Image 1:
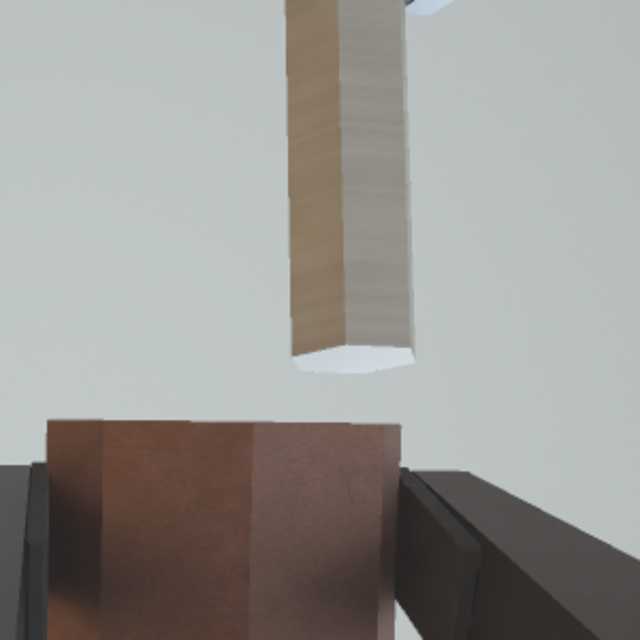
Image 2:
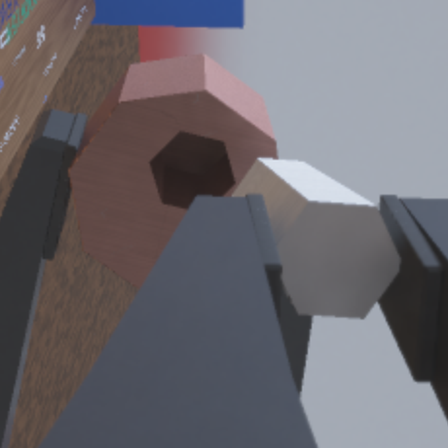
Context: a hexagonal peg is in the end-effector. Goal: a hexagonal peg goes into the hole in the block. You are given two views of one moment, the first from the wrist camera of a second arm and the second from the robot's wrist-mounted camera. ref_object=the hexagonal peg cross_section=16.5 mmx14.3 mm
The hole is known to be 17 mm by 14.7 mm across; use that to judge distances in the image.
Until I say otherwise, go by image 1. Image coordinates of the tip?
(353, 360)

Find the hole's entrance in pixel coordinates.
(230, 421)

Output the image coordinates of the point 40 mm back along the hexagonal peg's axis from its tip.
(346, 59)

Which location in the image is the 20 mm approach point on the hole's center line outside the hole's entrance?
(233, 261)

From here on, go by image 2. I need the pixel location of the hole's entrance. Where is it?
(192, 172)

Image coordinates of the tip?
(276, 198)

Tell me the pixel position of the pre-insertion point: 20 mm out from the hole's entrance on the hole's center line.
(192, 204)

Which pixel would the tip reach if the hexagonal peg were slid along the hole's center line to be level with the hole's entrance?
(273, 186)

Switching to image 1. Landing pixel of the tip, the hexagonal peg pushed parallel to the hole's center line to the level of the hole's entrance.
(352, 423)

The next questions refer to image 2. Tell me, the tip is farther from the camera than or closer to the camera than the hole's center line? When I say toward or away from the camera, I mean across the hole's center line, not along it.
farther

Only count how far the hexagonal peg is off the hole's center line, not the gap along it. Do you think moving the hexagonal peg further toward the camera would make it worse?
No

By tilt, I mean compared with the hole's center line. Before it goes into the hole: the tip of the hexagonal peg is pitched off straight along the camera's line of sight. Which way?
Away from the lens

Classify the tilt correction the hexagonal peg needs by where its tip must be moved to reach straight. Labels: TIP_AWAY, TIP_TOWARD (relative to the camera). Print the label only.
TIP_TOWARD

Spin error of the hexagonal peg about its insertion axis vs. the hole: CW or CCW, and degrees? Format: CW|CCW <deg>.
CCW 9

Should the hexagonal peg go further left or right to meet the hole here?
left

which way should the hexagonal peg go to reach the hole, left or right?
left

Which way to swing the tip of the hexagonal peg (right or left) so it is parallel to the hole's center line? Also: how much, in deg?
right, 3 degrees

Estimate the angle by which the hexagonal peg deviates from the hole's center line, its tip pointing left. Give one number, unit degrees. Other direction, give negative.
3
